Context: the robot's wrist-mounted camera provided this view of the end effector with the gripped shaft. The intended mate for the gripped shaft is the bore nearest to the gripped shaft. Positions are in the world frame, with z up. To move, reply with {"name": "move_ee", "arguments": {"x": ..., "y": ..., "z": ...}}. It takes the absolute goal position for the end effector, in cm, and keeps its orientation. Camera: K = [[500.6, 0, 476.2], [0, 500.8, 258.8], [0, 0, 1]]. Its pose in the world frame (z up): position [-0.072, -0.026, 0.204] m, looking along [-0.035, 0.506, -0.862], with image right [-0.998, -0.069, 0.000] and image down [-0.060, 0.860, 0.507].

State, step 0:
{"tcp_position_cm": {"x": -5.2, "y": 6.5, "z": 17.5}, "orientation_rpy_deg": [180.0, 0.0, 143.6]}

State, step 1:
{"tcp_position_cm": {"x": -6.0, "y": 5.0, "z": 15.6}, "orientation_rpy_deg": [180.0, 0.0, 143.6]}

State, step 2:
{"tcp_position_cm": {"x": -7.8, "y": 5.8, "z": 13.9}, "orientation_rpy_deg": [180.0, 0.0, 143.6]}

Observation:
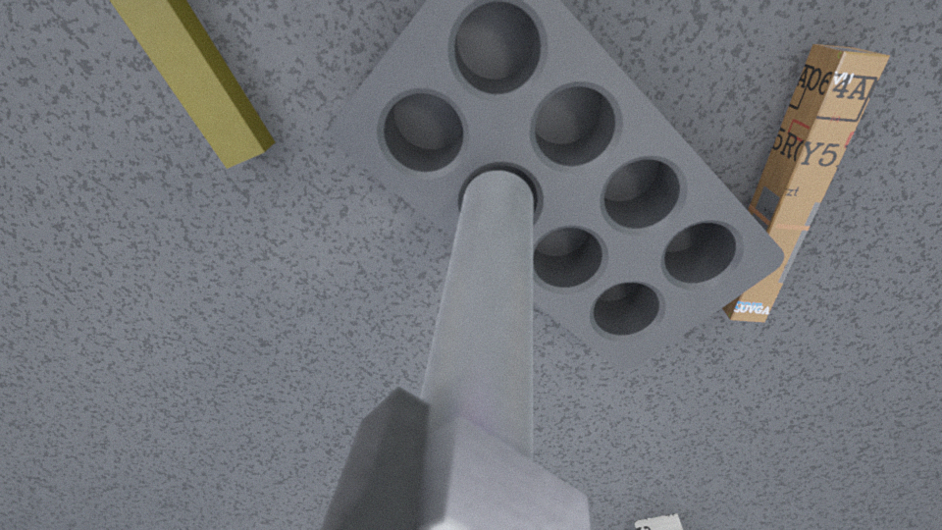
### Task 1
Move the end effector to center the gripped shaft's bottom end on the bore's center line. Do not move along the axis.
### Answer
{"name": "move_ee", "arguments": {"x": -7.9, "y": 6.0, "z": 13.9}}
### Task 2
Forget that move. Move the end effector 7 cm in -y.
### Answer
{"name": "move_ee", "arguments": {"x": -7.8, "y": -1.2, "z": 13.9}}
